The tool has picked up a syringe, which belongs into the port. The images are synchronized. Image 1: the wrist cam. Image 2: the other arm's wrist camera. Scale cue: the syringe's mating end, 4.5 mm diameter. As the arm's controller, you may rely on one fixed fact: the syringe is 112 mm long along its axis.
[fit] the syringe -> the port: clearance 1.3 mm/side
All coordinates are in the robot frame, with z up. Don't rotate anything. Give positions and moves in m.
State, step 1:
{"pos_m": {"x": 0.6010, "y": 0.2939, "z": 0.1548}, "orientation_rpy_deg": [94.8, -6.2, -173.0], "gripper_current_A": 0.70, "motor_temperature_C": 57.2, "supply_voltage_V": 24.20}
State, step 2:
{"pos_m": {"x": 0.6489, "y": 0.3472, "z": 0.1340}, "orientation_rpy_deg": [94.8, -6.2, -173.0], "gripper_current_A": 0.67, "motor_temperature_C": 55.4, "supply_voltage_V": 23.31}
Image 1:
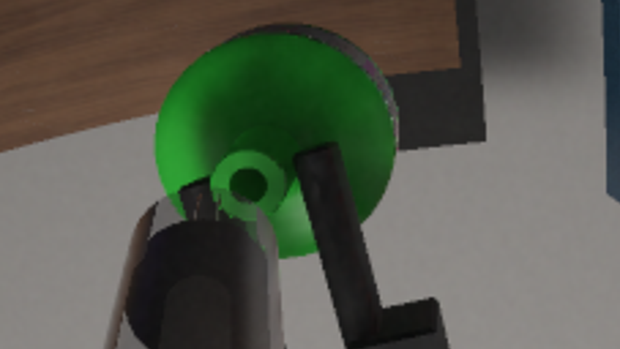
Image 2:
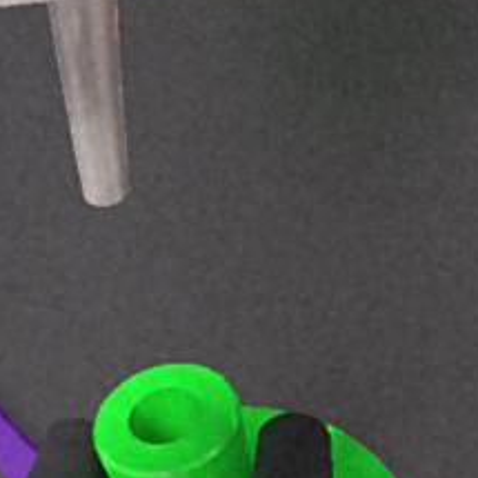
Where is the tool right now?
{"x": 0.6489, "y": 0.3472, "z": 0.1340}
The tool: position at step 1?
{"x": 0.6010, "y": 0.2939, "z": 0.1548}
